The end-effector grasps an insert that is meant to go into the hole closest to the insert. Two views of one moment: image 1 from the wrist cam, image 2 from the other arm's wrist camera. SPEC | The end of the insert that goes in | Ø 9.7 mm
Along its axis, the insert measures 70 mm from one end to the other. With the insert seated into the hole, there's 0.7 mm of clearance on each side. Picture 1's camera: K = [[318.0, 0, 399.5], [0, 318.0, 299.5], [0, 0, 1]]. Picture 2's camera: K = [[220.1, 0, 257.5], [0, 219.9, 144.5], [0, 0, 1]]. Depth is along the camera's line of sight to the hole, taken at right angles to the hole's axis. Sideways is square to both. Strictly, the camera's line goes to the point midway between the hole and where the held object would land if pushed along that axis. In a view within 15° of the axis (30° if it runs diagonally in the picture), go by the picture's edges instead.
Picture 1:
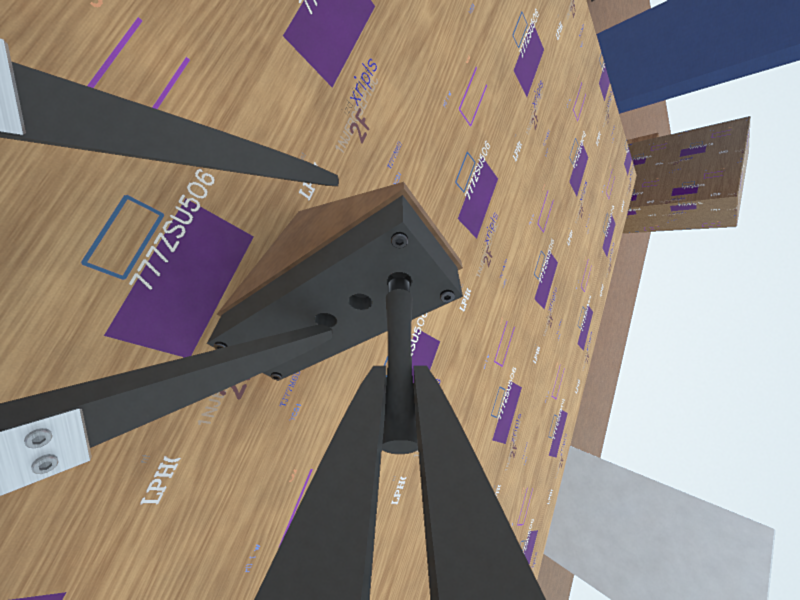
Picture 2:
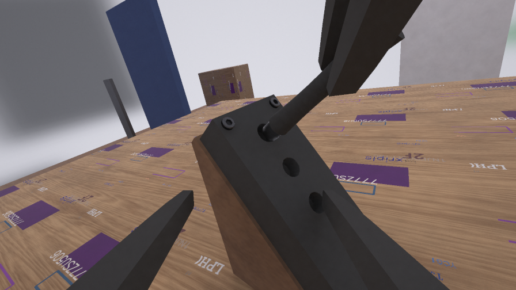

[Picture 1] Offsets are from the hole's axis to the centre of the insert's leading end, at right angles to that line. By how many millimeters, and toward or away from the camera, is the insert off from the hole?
2 mm away from the camera.
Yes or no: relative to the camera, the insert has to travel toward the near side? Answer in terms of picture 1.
Yes
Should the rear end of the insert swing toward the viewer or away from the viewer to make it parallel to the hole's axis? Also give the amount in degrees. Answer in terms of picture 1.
toward, 1 deg
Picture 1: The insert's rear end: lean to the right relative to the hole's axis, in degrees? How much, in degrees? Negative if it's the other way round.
0
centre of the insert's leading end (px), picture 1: (399, 285)
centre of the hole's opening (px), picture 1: (399, 281)
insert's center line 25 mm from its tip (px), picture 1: (399, 328)
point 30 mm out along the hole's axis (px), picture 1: (399, 335)
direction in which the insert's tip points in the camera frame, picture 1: [-0.01, -0.72, 0.69]
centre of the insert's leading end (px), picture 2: (269, 133)
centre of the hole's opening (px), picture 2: (266, 132)
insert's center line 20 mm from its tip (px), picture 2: (292, 113)
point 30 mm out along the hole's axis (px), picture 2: (302, 99)
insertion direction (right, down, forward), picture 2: [-0.49, 0.44, 0.75]
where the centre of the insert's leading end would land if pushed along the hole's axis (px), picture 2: (269, 133)
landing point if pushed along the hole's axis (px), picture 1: (399, 284)
